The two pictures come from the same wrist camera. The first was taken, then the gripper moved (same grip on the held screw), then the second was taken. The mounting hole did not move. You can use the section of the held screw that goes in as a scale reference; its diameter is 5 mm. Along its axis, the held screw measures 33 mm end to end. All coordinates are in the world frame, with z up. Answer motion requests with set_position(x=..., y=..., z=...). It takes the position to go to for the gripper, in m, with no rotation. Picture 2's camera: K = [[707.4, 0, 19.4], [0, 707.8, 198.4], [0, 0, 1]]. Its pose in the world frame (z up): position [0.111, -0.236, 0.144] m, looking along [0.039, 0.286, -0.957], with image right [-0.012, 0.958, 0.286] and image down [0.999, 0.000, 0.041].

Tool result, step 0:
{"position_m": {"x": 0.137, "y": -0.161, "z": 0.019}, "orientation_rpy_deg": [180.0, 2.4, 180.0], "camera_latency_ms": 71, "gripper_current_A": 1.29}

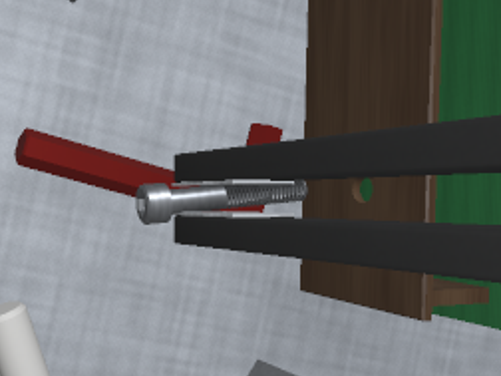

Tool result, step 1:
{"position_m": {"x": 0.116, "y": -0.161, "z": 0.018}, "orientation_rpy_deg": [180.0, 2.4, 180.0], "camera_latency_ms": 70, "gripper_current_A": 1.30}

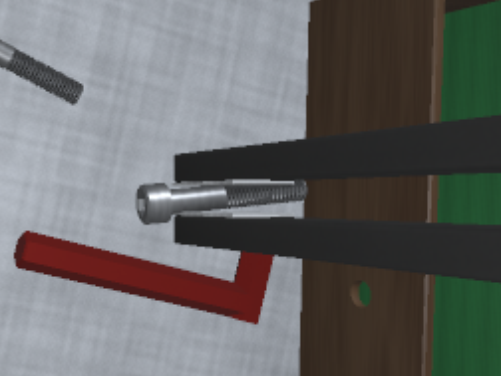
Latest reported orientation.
[180.0, 2.4, 180.0]

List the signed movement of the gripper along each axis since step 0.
{"x": -0.021, "y": 0.000, "z": -0.001}
